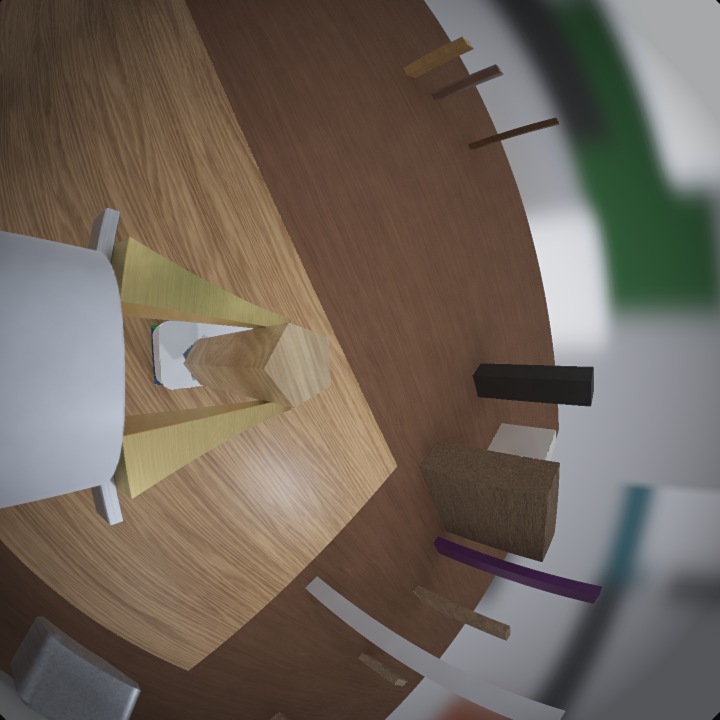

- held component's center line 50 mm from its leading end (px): [225, 362]
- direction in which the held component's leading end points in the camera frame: [-0.71, 0.00, 0.70]
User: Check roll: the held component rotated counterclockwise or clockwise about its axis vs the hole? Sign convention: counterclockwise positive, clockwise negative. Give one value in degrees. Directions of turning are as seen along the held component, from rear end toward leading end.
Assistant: 18
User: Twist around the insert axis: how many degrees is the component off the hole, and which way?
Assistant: 18°, counterclockwise
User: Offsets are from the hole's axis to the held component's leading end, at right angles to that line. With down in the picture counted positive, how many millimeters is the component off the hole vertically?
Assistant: 2 mm
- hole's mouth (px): [205, 359]
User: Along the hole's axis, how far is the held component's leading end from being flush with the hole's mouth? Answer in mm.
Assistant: Can't tell exactly from nearly end-on: roughly 4 to 35 mm. A side view would settle it.
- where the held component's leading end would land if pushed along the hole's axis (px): [199, 361]
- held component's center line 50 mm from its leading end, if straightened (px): [222, 363]
